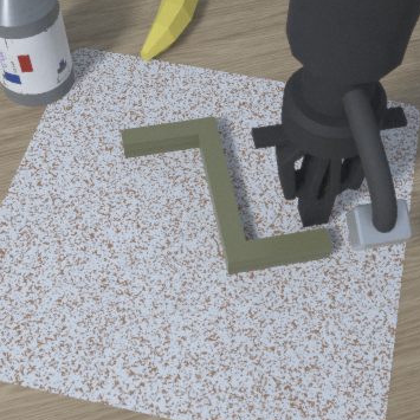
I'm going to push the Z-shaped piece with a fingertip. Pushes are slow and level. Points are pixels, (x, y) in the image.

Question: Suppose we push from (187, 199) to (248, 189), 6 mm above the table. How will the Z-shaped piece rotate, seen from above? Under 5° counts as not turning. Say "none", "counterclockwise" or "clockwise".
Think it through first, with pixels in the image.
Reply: In the image, it goes mostly right.
The center of mass is at (221, 191).
The push's line passes through the center of mass.
Pushing right, through the center of mass, slides it with almost no turn.
Answer: none
